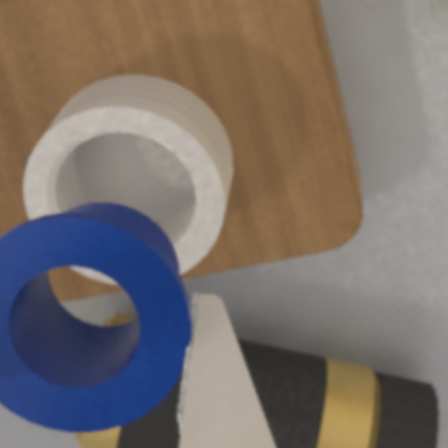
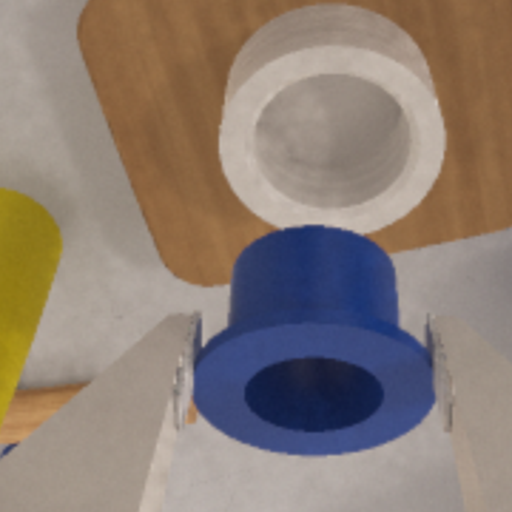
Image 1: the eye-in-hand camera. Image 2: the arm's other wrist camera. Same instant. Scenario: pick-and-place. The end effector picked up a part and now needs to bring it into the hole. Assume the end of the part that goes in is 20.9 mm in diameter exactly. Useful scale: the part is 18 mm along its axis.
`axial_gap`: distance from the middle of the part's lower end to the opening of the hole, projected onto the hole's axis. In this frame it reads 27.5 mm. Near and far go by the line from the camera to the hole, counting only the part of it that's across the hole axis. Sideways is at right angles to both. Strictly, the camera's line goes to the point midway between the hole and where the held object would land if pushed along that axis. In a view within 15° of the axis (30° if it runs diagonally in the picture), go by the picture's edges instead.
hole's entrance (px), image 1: (124, 200)
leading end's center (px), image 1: (105, 273)
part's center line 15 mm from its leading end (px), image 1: (79, 319)
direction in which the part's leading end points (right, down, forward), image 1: [0.00, -0.23, 0.97]
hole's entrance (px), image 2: (332, 148)
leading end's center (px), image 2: (313, 281)
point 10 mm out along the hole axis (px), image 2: (334, 185)
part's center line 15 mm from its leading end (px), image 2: (313, 378)
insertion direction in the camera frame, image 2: [-0.07, -0.44, 0.90]
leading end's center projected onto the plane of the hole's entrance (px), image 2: (311, 164)
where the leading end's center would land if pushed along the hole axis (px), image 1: (141, 184)

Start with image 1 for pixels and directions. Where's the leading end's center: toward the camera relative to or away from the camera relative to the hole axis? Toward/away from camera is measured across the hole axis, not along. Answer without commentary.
toward

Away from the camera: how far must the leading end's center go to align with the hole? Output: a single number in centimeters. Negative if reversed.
0.40

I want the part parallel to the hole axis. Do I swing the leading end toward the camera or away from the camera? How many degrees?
toward, 10°

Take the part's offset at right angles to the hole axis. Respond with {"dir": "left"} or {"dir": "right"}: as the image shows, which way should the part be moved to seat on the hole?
{"dir": "left"}

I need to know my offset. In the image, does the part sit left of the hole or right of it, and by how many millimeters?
Right of it, 1.7 mm
